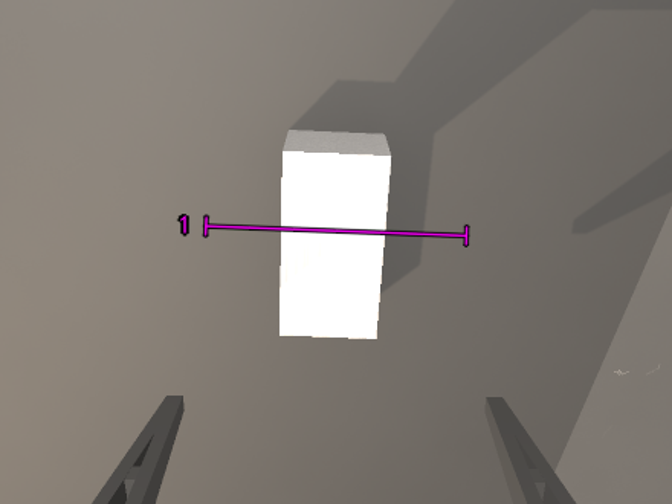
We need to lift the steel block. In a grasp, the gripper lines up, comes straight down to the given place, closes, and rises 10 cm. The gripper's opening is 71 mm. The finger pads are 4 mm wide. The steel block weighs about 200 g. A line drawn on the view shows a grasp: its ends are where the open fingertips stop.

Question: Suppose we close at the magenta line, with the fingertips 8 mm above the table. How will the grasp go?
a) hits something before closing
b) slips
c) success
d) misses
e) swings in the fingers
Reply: c
